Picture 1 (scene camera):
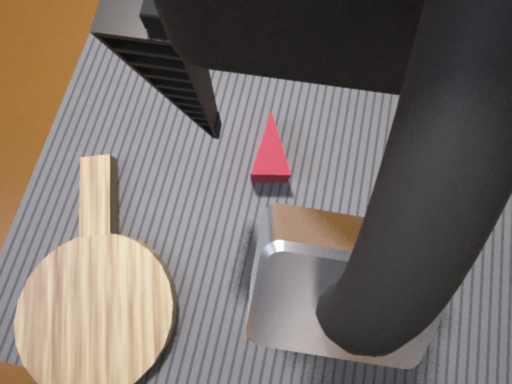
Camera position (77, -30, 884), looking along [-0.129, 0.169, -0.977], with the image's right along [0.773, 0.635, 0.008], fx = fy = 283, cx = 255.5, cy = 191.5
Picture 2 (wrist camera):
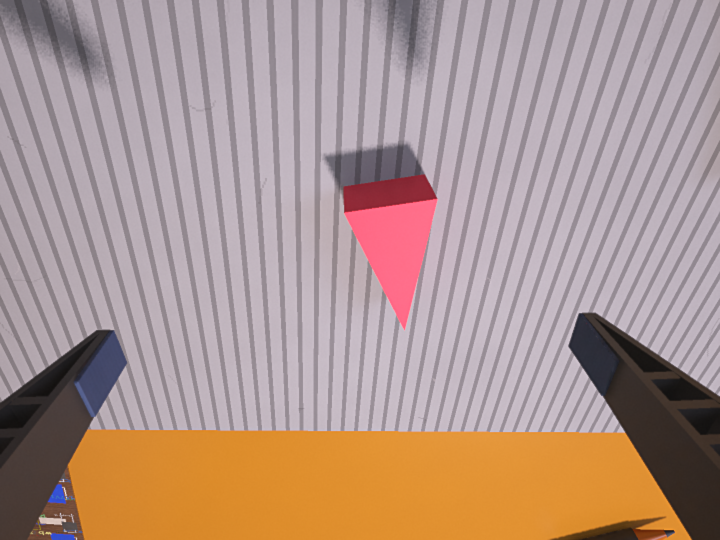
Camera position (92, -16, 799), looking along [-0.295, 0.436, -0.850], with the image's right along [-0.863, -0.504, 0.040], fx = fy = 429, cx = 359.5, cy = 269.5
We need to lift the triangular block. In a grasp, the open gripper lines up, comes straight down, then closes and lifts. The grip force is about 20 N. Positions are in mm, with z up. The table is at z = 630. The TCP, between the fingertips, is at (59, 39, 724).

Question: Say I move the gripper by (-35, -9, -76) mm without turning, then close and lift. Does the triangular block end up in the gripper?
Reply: Yes.
